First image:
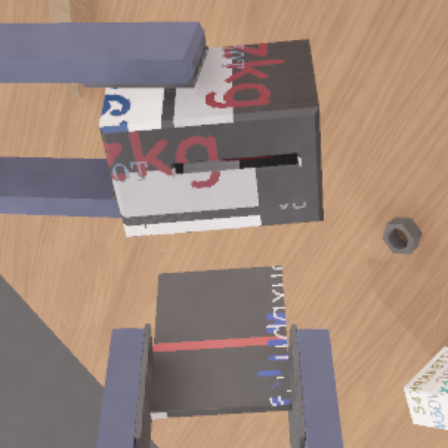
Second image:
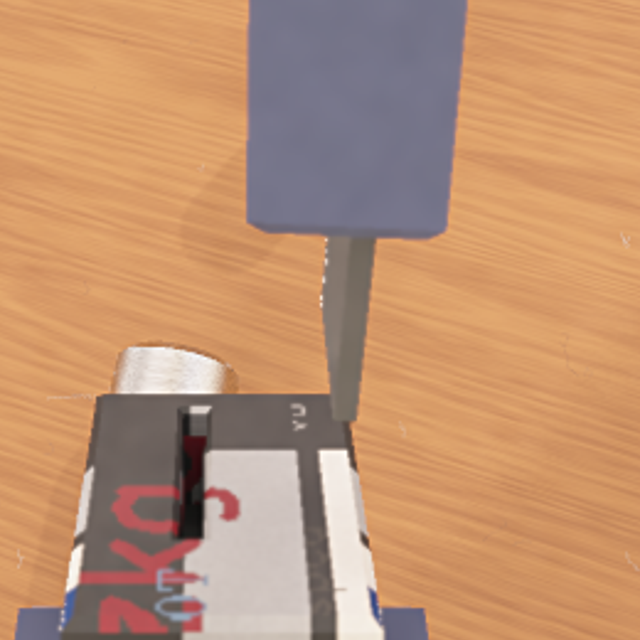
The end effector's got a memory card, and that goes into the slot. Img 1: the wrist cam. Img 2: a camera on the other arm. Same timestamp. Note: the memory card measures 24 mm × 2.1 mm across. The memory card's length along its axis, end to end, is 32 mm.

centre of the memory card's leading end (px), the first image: [220, 272]
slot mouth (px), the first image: [236, 165]
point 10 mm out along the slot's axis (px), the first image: [236, 197]
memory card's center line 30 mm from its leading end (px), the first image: [220, 401]
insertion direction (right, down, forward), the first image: [-0.02, -0.67, 0.74]
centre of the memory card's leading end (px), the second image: [337, 358]
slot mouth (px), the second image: [192, 468]
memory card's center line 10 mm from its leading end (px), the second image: [346, 261]
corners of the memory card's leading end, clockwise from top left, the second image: [320, 302], [341, 303], [356, 423], [332, 422]
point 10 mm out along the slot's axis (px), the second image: [191, 383]
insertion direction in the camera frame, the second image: [0.00, 0.85, 0.52]
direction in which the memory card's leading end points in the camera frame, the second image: [-0.04, 0.85, 0.52]
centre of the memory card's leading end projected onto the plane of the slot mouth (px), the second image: [330, 493]
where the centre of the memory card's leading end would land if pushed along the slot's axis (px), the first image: [220, 220]
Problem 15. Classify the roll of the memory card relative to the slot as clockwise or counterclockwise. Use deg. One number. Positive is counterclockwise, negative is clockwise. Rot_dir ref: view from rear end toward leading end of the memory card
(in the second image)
-1
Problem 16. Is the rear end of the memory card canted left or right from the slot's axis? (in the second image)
right
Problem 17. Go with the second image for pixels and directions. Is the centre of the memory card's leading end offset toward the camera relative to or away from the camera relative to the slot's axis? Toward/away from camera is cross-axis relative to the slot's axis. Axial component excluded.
toward
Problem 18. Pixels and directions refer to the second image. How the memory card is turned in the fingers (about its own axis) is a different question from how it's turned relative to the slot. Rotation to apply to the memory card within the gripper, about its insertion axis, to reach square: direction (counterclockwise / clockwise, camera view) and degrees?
clockwise, 6°
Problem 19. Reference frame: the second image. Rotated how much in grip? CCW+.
+6°
